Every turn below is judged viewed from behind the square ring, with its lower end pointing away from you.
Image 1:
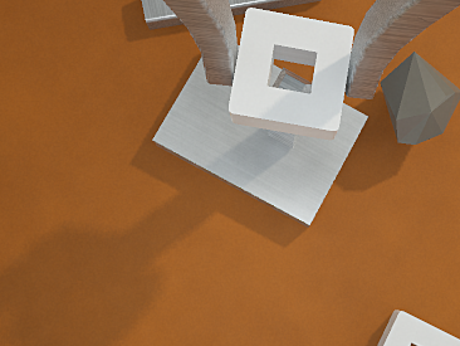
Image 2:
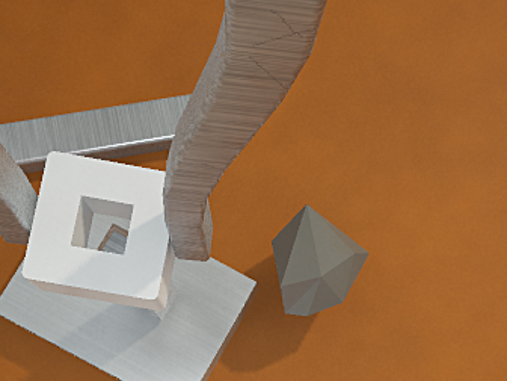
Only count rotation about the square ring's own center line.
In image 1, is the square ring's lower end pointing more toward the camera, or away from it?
Away

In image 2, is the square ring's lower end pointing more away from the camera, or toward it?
Away

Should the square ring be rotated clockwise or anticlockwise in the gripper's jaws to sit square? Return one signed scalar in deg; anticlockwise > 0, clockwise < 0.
+5
